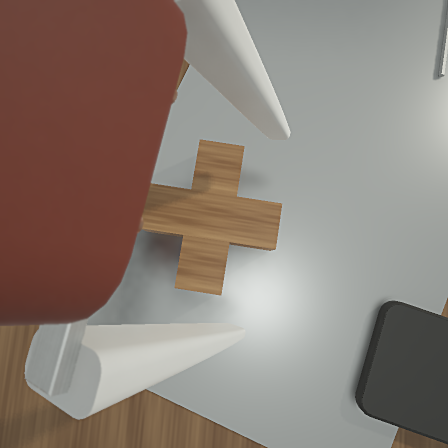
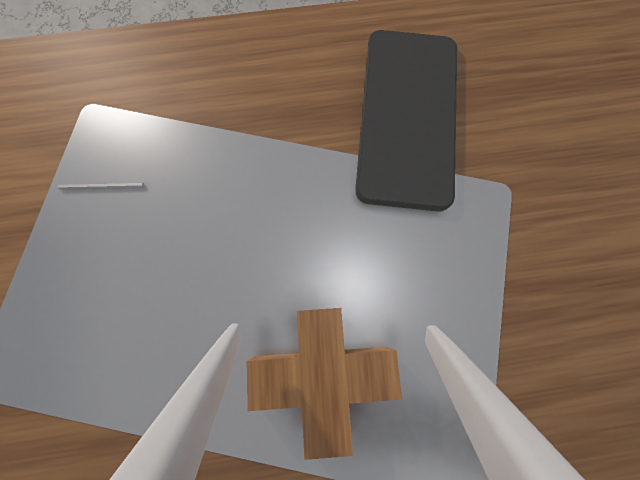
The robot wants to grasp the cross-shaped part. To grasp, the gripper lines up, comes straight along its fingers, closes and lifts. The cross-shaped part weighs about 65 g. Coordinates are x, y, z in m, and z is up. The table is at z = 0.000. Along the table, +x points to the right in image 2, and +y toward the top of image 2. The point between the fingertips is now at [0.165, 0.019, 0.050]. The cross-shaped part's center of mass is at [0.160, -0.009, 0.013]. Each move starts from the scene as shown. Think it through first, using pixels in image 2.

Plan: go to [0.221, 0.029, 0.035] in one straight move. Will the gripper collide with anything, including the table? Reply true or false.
Path of the gripper's tip: [333, 333] to [423, 315]
Height above the table: 0.050 m to 0.035 m
Nothing is in the way.
Answer: false

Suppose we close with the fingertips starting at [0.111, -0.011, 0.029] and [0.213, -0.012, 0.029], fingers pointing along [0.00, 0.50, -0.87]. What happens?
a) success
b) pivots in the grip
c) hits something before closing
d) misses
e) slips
Open fingertips: [239, 384] and [411, 385]
Their height above the table: 0.029 m
Way in: clear.
Between the pads: nothing. They close 0.001 m short of it.
Answer: d
